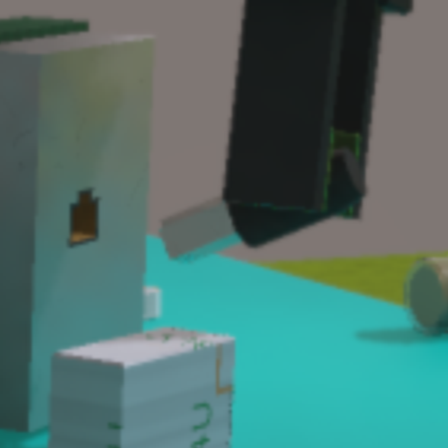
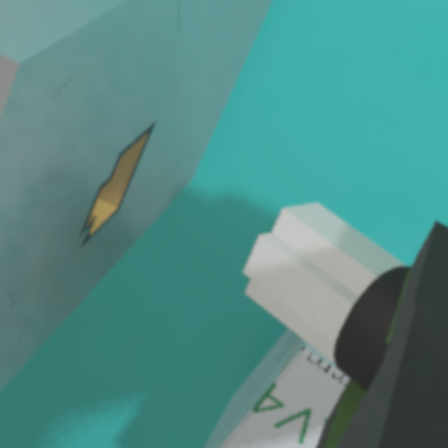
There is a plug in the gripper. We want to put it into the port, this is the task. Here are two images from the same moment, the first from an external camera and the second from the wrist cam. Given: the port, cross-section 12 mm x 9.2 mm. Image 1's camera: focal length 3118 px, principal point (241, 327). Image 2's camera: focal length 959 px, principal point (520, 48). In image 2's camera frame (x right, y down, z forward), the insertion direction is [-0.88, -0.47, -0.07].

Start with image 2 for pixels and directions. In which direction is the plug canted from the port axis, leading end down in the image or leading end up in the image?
up
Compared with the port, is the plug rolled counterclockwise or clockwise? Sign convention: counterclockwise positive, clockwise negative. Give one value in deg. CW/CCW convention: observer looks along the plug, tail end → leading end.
-11
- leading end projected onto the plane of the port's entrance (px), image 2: (131, 171)
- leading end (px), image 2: (280, 246)
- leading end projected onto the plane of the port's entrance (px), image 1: (83, 237)
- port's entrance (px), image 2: (118, 183)
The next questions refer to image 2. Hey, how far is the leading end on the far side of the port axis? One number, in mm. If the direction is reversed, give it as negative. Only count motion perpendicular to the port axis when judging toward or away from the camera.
2.5
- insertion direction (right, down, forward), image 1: [-0.93, -0.11, 0.36]
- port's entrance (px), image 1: (84, 222)
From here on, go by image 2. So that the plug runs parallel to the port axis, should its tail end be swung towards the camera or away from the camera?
away
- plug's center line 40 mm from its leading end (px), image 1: (353, 172)
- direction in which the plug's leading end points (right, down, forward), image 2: [-0.80, -0.45, 0.39]
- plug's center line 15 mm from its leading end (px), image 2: (372, 314)
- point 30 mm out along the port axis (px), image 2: (349, 298)
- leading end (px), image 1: (173, 246)
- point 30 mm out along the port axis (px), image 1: (220, 236)
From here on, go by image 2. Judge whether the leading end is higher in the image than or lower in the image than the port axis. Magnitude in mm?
higher, 1.9 mm
